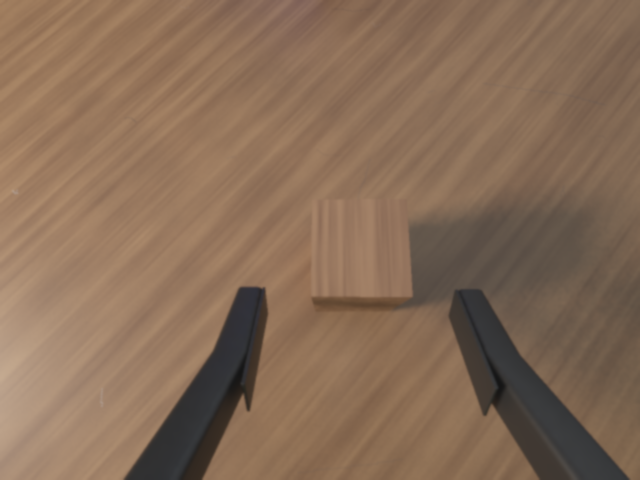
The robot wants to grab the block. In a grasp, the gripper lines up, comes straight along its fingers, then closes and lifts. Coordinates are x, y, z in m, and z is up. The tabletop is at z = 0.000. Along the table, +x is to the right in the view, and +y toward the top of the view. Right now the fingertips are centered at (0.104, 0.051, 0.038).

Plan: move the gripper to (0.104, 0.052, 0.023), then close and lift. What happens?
It's held firmly, and lifts cleanly.
